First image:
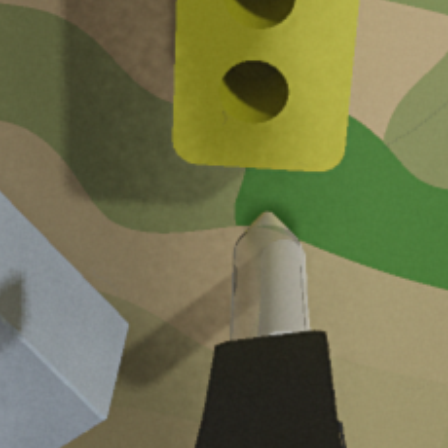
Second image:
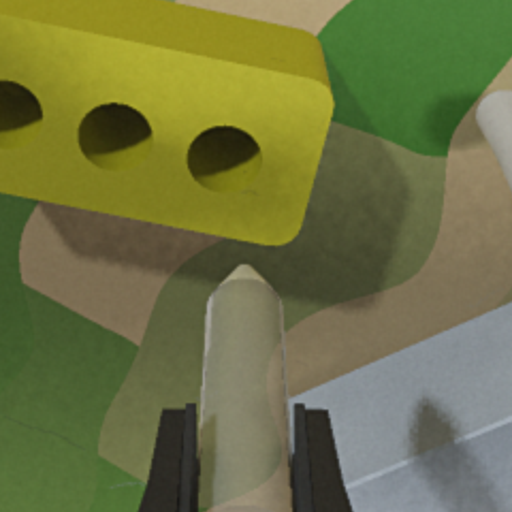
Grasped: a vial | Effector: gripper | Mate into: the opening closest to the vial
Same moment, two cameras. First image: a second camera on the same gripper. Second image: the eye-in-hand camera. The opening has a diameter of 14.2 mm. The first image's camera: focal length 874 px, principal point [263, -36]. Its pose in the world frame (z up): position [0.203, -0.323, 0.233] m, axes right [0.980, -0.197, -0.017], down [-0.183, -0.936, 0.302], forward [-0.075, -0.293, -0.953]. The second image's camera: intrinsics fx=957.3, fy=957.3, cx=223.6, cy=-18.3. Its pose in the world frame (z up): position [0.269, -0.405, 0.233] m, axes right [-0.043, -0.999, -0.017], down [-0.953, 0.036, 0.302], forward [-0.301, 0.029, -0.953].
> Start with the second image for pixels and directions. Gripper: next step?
Shift the vial 3.6 mm to the left and 2.7 mm away from the viewer. Then push it straight in.
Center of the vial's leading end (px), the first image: [267, 218]
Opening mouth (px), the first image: [254, 92]
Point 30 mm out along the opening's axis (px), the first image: [249, 169]
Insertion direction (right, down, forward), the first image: [0.02, -0.30, 0.95]
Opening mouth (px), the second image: [224, 159]
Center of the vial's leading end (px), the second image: [244, 272]
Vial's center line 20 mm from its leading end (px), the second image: [244, 361]
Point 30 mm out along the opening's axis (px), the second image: [221, 250]
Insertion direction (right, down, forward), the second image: [0.02, -0.30, 0.95]
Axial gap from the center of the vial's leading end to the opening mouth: 39.6 mm
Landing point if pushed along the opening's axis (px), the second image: [243, 146]
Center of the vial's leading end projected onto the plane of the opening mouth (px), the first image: [269, 106]
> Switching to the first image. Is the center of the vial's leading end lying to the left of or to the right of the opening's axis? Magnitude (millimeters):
3.3 mm right
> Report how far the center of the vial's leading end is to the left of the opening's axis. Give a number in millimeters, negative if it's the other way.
-3.3
